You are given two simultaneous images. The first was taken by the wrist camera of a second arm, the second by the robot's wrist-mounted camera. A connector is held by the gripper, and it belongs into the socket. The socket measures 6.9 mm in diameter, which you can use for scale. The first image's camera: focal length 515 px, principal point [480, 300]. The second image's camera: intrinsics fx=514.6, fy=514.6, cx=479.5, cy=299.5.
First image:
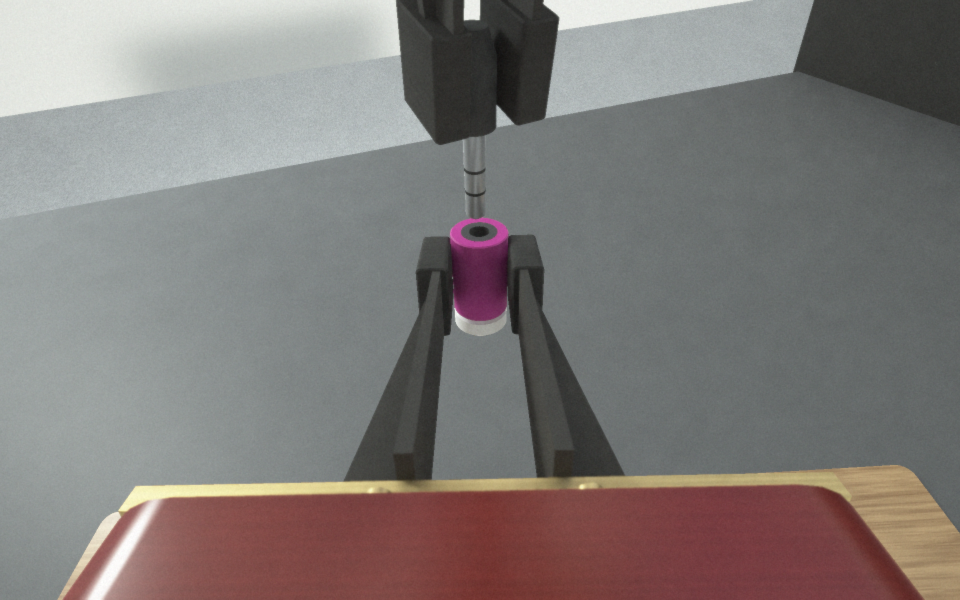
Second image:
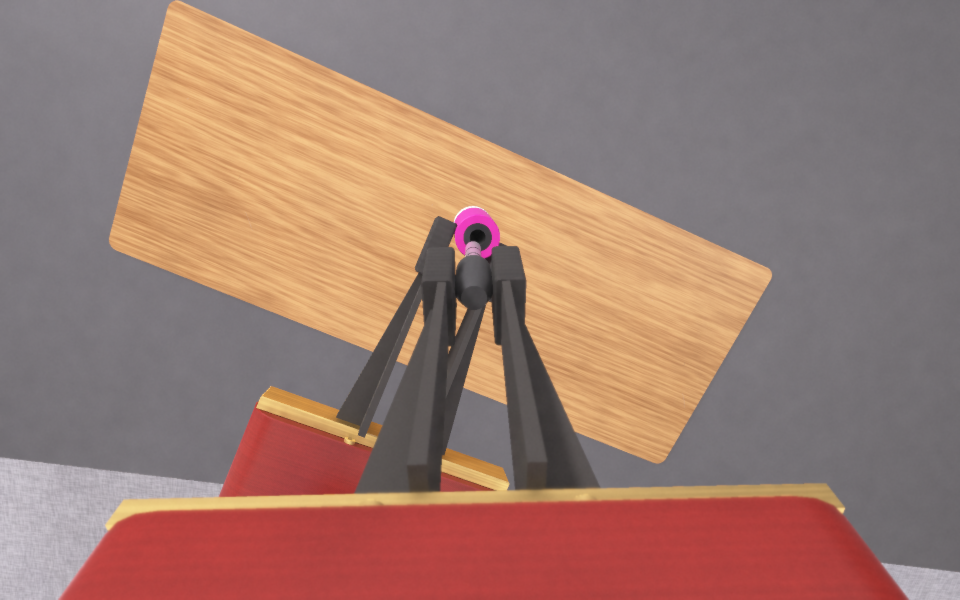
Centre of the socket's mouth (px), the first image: [479, 231]
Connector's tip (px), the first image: [475, 215]
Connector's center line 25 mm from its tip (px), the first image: [474, 142]
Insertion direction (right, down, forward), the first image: [0.02, 0.78, 0.63]
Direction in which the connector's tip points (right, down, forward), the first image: [0.02, 0.70, 0.71]
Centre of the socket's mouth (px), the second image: [477, 237]
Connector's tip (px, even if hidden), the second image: [473, 248]
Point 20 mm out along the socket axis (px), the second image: [480, 245]
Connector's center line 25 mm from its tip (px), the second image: [473, 267]
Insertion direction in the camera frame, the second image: [-0.07, -0.27, 0.96]
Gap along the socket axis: 8.4 mm
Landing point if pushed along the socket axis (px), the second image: [472, 244]
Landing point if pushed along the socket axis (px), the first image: [476, 237]

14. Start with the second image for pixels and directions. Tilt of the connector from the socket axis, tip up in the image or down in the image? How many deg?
Up, 6°

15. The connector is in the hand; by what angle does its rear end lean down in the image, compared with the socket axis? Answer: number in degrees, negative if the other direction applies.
6

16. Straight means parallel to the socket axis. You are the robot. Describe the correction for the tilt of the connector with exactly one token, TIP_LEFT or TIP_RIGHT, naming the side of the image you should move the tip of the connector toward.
TIP_LEFT

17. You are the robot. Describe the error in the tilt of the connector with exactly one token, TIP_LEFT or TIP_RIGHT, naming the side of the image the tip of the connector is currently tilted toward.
TIP_RIGHT

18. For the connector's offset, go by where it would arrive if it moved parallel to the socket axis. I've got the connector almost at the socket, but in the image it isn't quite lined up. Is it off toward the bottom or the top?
bottom

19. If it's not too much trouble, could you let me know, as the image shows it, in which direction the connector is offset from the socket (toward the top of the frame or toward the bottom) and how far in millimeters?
Toward the bottom of the frame, 3.1 mm
